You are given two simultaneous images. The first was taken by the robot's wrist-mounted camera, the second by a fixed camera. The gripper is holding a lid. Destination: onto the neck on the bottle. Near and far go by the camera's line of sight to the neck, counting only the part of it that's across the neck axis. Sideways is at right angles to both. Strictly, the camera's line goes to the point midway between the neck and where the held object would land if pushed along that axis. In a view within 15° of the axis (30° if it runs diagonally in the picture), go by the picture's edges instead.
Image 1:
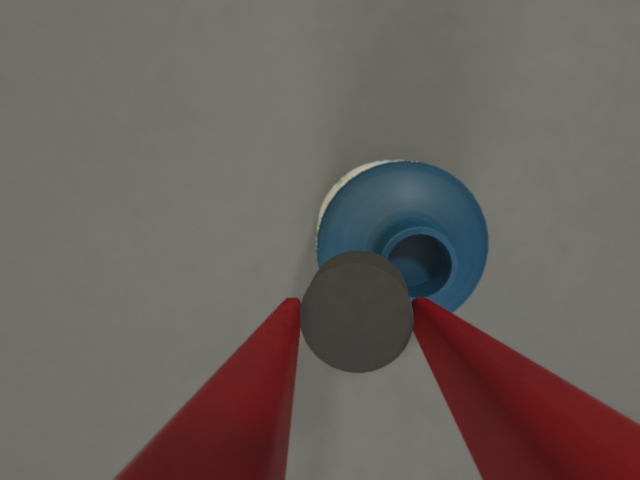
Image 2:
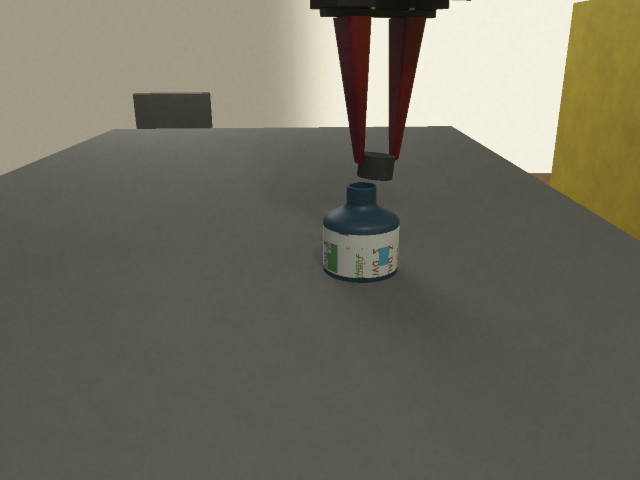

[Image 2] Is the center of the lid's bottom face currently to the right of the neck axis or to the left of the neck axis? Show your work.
Leading end at (374, 177), neck at (361, 185)
Gap along the axis ≈ 2.8 mm
Pushed straight on, it lands at (374, 180)
Its miss has a component of 12.6 px to the right
Scale that way ≈ 1.24 px/mm
Offset = 12.6 / 1.24 = 10.2 mm
So: Right

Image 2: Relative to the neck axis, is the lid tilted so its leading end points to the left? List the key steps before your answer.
Leading end at (374, 177)
10 mm back along its center line: (376, 165)
If it were straight, that would be at (374, 165)
The difference has a component of 1.3 px to the right
At about 1.23 px/mm, that's 1.3 / 1.23 = 1.1 mm
Its back end leans asin(1.1 / 10) = 6° that way, so its leading end points to the left
So: Yes

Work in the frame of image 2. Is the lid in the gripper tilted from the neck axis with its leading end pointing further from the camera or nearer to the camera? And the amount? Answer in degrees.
3° nearer

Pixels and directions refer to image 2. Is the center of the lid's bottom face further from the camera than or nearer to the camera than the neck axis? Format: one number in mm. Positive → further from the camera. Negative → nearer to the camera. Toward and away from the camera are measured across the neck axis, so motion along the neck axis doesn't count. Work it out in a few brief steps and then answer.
Image 2: leading end at (374, 177), neck at (361, 185)
Image 1: leading end at (358, 298), neck at (419, 266)
Let g be the gap along the axis, d the offset away from image 2's camera, and s the offset to the right in image 2
s ≈ 10.1 mm
In image 2 it looks 6.9 mm out along the axis: 0.97 g + 0.24 d = 6.9
In image 1 it looks -19.6 mm across the axis (right is positive): -0.97 d - 0.23 s = -19.6
Solving: g = 2.7 mm, d = 17.8 mm
So: 17.8
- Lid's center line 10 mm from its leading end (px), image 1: (357, 309)
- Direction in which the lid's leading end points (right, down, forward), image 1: [0.12, -0.16, 0.98]
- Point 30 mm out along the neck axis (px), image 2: (362, 147)
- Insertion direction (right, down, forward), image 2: [0.01, 0.95, 0.32]
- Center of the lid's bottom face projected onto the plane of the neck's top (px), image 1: (357, 296)
